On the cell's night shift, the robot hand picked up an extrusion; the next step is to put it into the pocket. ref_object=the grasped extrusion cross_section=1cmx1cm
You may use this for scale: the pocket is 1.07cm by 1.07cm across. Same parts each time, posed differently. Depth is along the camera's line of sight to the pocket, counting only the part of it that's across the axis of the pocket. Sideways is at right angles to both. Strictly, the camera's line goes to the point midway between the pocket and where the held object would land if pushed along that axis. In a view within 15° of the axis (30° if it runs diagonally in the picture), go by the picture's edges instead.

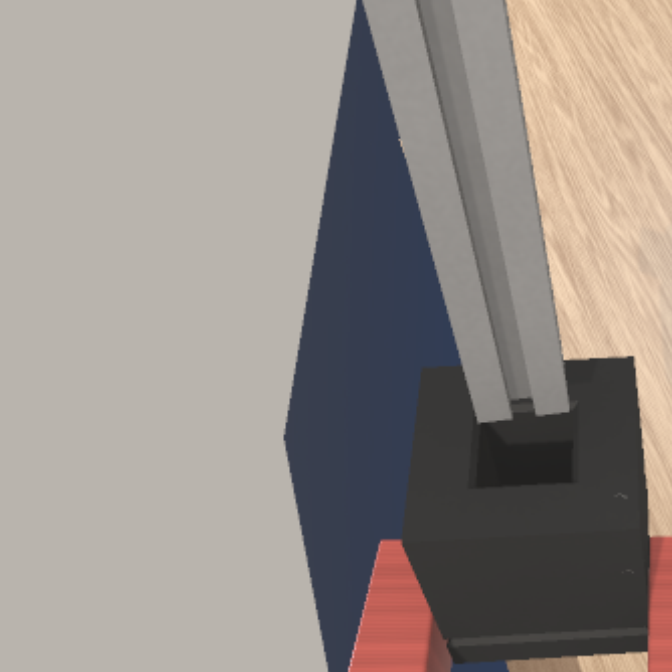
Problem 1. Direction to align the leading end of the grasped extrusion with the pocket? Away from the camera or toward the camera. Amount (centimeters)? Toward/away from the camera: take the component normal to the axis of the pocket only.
0.45 cm toward

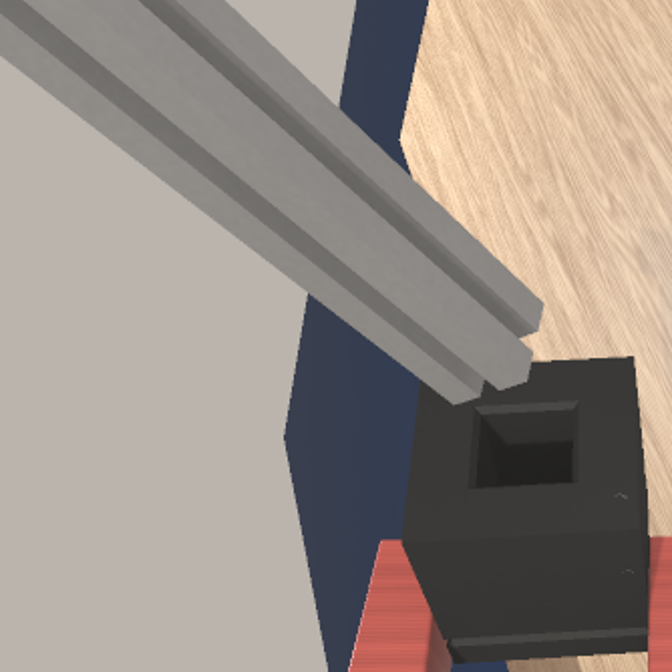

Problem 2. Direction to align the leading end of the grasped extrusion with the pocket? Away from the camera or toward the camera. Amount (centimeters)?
0.16 cm toward

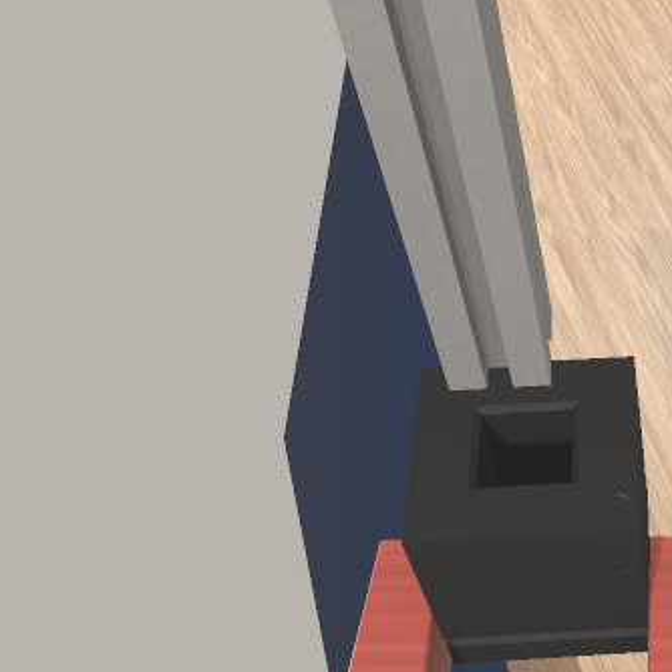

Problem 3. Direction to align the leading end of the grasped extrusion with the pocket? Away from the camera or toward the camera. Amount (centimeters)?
0.00 cm

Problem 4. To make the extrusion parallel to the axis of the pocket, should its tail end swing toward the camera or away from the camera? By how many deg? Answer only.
0.0°

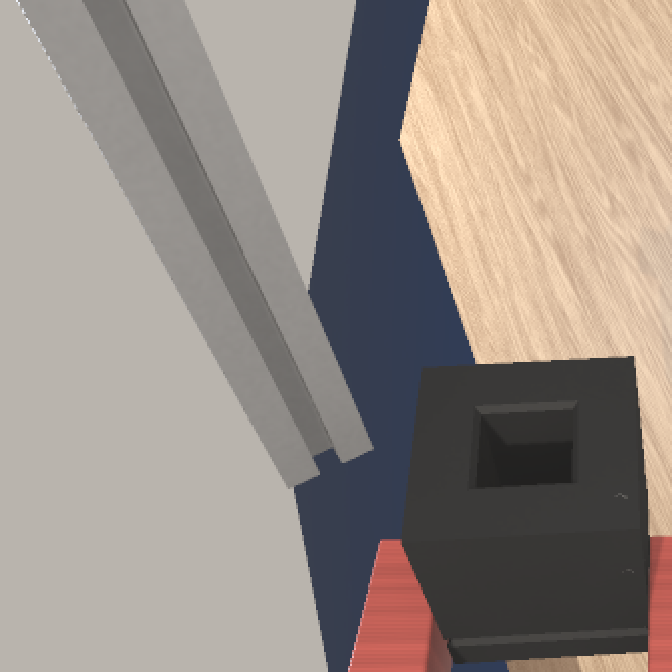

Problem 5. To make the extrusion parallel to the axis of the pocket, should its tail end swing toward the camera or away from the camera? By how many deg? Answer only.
0.0°
